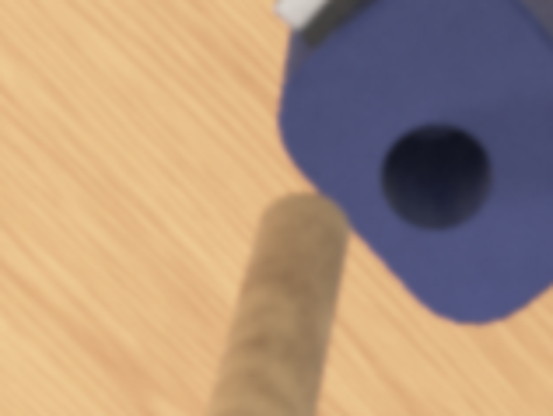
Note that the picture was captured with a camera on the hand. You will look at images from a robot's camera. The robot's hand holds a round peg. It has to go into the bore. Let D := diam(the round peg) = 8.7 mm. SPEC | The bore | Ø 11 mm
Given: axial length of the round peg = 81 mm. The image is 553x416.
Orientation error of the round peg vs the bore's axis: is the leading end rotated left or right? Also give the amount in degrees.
right, 5°
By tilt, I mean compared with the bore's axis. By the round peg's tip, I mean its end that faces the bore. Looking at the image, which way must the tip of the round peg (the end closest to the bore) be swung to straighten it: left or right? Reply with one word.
left
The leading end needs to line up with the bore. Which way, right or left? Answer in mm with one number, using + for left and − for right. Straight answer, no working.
-12.5
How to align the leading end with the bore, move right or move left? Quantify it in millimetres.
right, 12.5 mm
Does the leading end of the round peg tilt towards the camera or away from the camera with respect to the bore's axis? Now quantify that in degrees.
towards, 8°
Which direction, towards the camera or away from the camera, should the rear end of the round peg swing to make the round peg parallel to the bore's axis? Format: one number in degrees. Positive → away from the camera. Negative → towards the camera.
-8
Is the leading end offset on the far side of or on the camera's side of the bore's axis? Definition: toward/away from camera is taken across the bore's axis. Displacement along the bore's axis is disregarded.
far side
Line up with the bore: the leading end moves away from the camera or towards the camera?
towards
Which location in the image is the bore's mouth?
[436, 177]
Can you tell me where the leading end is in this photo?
[304, 228]
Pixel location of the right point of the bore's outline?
[493, 177]
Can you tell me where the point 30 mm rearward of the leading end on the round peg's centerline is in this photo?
[264, 401]
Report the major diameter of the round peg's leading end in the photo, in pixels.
73 px
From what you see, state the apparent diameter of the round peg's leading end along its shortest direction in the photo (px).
64 px
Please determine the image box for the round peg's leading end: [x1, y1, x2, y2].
[268, 195, 340, 260]
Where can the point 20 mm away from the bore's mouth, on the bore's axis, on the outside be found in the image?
[443, 248]
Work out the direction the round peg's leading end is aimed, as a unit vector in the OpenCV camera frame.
[0.15, -0.47, 0.87]
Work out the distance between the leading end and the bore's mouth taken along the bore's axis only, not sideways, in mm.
9.9 mm
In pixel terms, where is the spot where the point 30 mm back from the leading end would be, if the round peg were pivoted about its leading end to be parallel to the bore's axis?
[293, 353]
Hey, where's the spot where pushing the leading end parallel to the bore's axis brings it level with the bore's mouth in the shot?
[307, 194]
